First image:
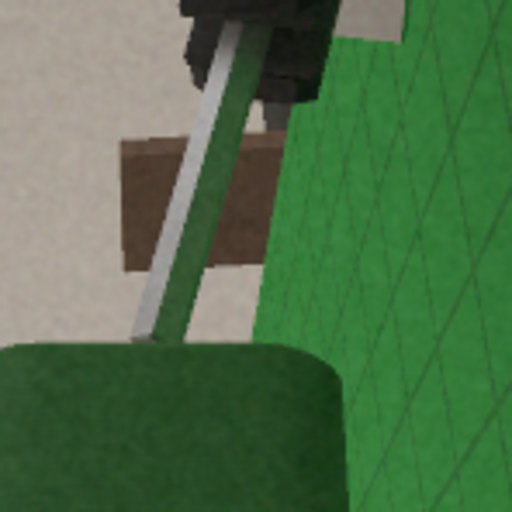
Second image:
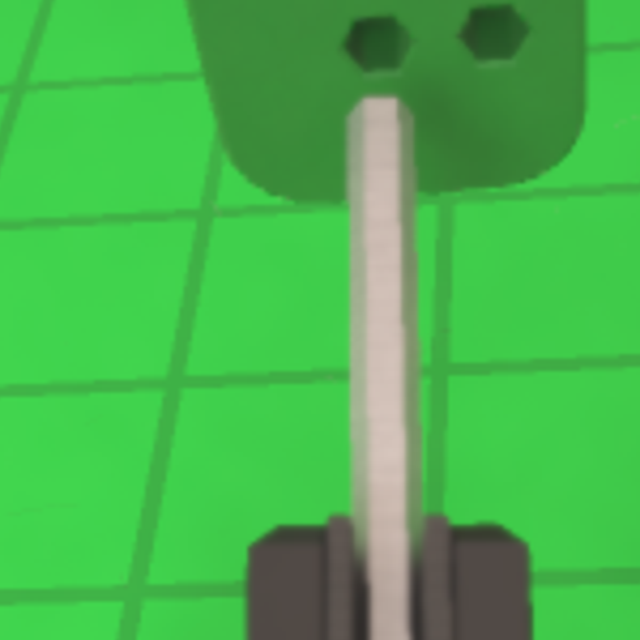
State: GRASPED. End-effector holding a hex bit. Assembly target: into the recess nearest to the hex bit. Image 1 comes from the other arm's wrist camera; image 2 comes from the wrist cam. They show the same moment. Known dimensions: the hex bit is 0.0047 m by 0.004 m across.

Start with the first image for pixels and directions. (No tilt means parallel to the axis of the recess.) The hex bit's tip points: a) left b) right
a
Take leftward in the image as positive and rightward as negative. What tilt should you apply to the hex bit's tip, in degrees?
-15°
